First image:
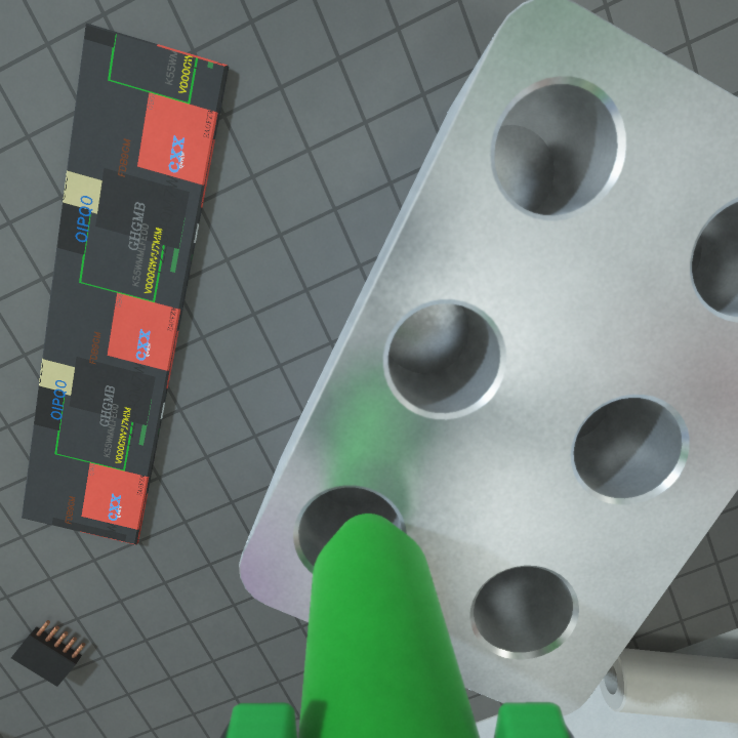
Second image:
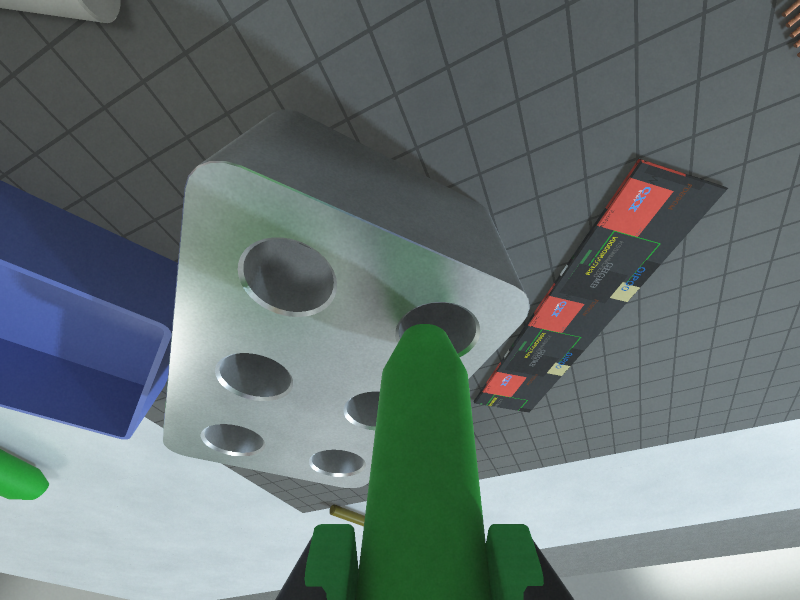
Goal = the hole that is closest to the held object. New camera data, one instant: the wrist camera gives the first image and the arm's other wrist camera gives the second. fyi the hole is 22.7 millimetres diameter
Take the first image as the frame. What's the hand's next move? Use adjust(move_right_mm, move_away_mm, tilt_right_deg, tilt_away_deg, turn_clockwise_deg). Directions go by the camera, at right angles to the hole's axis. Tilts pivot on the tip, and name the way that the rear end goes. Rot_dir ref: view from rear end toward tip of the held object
adjust(-3.8, 0.2, -3, 3, 0)
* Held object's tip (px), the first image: (367, 542)
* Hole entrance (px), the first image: (350, 537)
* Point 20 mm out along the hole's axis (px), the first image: (346, 598)
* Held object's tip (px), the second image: (424, 340)
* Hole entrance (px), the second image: (437, 334)
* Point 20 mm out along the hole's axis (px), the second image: (443, 392)
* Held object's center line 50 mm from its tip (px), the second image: (423, 549)
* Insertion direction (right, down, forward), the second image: [0.00, -0.64, 0.77]
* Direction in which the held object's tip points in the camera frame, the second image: [0.05, -0.67, 0.74]
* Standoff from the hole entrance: 2 mm
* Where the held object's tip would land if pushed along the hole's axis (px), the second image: (424, 334)
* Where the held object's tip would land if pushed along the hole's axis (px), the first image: (367, 537)
